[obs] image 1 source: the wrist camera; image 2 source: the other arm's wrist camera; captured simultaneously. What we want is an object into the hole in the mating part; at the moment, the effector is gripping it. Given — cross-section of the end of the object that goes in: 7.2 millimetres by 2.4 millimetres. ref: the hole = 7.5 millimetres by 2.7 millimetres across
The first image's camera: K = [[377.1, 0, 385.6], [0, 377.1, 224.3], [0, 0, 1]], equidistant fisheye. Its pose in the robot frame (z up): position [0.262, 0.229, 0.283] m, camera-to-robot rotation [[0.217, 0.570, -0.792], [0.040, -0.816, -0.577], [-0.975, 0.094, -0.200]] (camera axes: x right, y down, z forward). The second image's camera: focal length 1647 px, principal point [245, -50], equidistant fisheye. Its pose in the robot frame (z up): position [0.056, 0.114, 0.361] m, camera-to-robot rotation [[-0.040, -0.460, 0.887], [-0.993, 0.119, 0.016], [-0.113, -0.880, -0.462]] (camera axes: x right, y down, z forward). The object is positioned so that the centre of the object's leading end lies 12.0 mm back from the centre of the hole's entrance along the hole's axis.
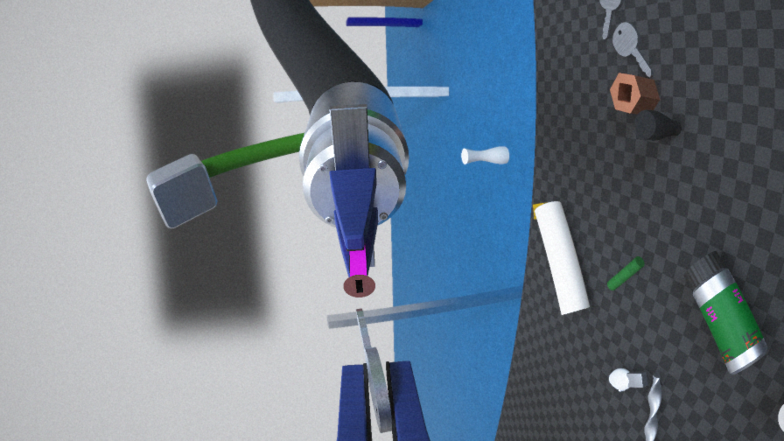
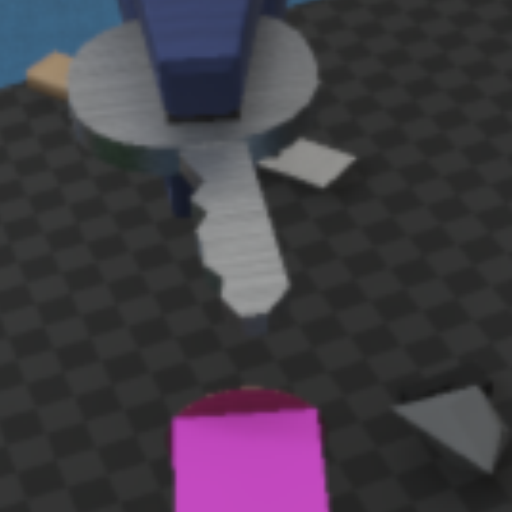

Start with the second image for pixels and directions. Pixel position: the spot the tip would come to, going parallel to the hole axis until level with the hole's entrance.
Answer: [264, 434]
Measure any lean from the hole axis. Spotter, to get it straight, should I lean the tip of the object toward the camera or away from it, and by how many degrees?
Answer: Away from the camera, 7°
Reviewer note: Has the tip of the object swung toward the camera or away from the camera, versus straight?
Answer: The tip has swung 7° toward the camera.
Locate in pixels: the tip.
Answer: [255, 325]
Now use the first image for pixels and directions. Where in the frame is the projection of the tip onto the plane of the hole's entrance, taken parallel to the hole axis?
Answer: [358, 288]
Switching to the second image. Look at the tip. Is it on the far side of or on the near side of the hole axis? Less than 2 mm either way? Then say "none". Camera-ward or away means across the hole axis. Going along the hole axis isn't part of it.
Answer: none
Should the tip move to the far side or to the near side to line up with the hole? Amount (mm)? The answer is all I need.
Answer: 0.5 mm to the far side
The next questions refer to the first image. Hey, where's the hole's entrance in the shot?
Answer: [359, 286]
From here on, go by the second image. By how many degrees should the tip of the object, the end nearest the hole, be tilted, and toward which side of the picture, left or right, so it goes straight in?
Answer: 7° to the left
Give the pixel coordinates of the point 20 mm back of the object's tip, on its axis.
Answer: [219, 191]
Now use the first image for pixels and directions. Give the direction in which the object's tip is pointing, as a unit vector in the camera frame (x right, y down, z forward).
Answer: [-0.20, -0.47, 0.86]
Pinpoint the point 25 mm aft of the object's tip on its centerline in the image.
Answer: [370, 358]
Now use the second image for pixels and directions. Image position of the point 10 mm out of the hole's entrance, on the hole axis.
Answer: [240, 348]
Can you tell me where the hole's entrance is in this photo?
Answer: [246, 439]
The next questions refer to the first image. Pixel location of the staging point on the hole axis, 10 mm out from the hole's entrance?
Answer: [360, 304]
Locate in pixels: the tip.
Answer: [359, 310]
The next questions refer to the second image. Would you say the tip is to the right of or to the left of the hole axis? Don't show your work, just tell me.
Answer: right
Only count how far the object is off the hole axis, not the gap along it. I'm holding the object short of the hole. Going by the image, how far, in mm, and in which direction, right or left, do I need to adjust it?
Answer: 1.5 mm, left
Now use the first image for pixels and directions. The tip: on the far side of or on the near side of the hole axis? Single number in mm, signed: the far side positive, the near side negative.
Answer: 1.5
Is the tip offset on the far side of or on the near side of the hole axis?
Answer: far side
